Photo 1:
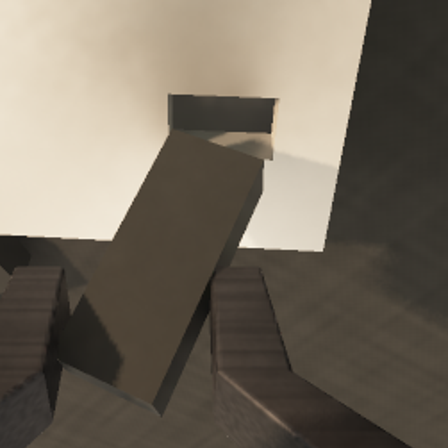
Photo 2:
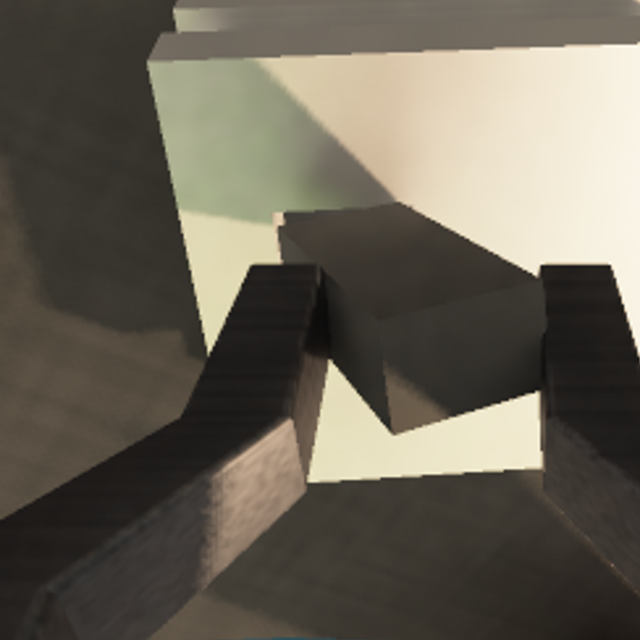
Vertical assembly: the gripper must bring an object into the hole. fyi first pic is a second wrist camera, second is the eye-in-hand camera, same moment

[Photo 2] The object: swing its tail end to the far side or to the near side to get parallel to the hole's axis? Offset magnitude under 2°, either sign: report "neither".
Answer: Far side

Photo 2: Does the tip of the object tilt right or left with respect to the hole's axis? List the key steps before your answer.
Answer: Tip at [344, 254]
30 mm back along its center line: [441, 333]
If it were straight, that would be at [325, 467]
The difference has a component of 102.3 px right
At about 11.51 px/mm, that's 102.3 / 11.51 = 8.9 mm
Its tail end leans asin(8.9 / 30) = 17° that way, so its tip points left
Answer: Left

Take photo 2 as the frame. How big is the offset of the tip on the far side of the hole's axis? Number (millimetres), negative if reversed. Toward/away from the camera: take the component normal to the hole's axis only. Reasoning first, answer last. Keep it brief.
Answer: Photo 2: tip at [344, 254], hole at [346, 248]
Photo 1: tip at [218, 160], hole at [221, 128]
Let g be the gap along the axis, d the offset away from photo 2's camera, and s the offset to the right in photo 2
s ≈ -0.2 mm
In photo 2 it looks 0.6 mm out along the axis: 0.62 g + 0.79 d = 0.6
In photo 1 it looks 4.8 mm out along the axis: 0.59 g - 0.8 d - 0.12 s = 4.8
Solving: g = 4.4 mm, d = -2.7 mm
Answer: -2.7
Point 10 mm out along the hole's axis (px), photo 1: [219, 170]
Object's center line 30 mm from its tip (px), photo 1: [128, 344]
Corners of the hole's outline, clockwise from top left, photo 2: [271, 212], [413, 205], [417, 282], [282, 289]
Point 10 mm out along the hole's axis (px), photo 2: [341, 304]
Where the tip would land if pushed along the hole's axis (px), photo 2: [346, 230]
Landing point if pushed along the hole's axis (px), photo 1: [219, 142]

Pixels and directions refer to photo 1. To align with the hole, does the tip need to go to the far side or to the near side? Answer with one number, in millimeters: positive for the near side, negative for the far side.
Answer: 2.7

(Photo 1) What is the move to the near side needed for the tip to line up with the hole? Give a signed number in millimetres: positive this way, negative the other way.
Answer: 2.7
